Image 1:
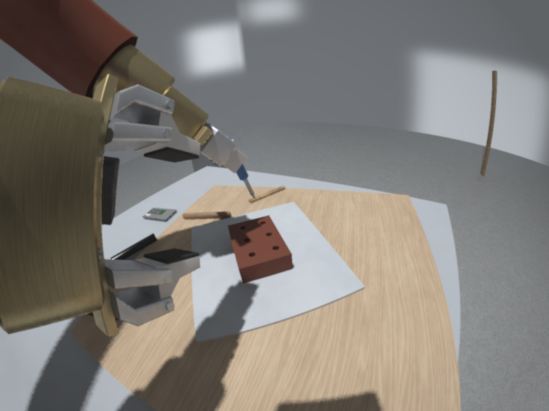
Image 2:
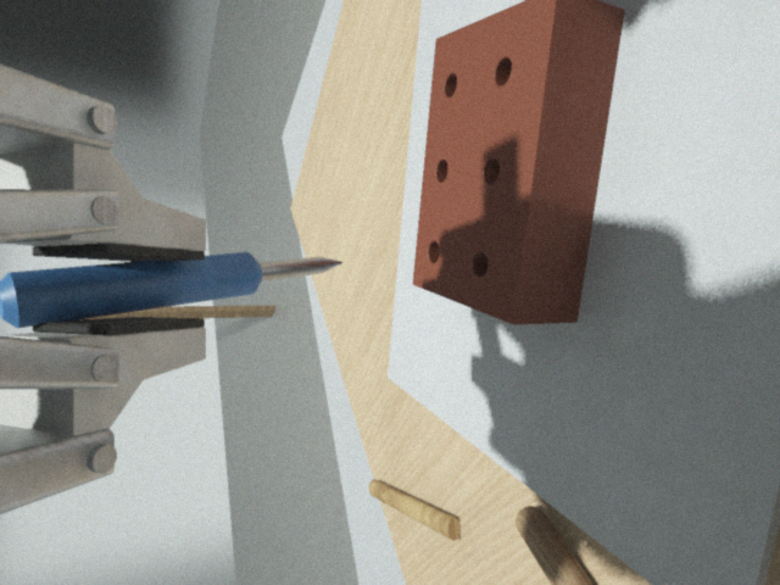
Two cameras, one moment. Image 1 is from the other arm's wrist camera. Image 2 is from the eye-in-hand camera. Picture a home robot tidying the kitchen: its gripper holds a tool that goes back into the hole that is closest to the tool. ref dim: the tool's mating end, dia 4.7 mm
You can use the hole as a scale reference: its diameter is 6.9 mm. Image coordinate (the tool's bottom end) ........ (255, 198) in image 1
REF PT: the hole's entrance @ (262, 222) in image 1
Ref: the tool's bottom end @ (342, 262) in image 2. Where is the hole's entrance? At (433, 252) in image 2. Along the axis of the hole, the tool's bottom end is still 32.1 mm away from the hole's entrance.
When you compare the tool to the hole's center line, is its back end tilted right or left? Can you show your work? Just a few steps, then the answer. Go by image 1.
Tip at (255, 198)
30 mm back along its center line: (243, 176)
If it were straight, that would be at (251, 174)
The difference has a component of 7.8 px left
At about 0.92 px/mm, that's 7.8 / 0.92 = 8.5 mm
Its back end leans asin(8.5 / 30) = 16° that way, so its tip points right
Answer: Left

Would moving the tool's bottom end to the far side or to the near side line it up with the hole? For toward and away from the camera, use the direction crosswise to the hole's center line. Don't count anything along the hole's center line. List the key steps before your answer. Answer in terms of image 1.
Image 1: tip at (255, 198), hole at (262, 222)
Image 2: tip at (342, 262), hole at (433, 252)
Let g be the gap along the axis, d the offset away from image 1's camera, and s the offset to the right in image 1
s ≈ -4.7 mm
In image 1 it looks 28.1 mm out along the axis: 0.83 g + 0.56 d + 0.01 s = 28.1
In image 2 it looks 3.9 mm across the axis (down is positive): 0.96 d - 0.28 s = 3.9
Solving: g = 32.1 mm, d = 2.7 mm
Answer: Near side

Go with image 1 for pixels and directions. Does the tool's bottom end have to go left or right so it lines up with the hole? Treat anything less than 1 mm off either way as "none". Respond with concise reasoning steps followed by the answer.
Tip at (255, 198), hole at (262, 222)
Gap along the axis ≈ 32.1 mm
Pushed straight in, it lands at (258, 221)
Its miss has a component of 3.9 px left
Scale that way ≈ 0.83 px/mm
Offset = 3.9 / 0.83 = 4.7 mm
Answer: Right
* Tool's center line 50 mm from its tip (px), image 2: (158, 283)
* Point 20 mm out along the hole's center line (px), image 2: (375, 250)
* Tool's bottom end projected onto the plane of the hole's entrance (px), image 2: (438, 264)

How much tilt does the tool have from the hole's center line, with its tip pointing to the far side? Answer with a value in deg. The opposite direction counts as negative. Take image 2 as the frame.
15

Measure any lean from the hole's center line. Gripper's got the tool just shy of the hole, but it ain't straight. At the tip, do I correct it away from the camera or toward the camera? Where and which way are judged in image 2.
Toward

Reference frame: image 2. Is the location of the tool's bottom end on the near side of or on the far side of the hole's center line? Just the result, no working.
Near side

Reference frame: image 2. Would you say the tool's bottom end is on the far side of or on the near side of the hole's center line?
Near side
